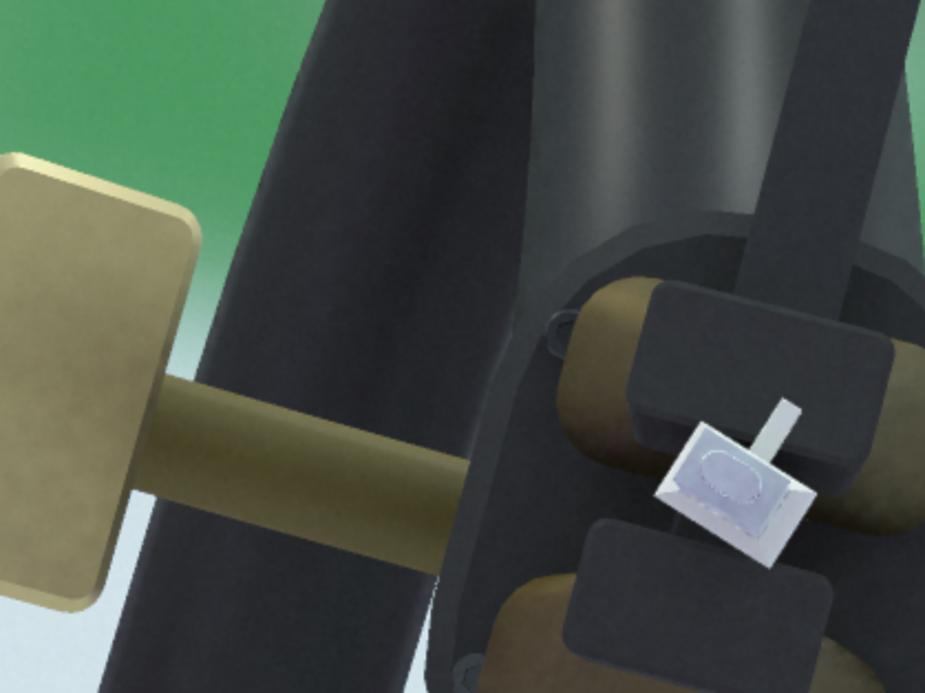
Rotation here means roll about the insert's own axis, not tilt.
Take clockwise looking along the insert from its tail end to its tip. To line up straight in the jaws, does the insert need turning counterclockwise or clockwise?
Clockwise
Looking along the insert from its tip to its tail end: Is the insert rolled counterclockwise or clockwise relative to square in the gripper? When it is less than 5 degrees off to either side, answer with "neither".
Clockwise
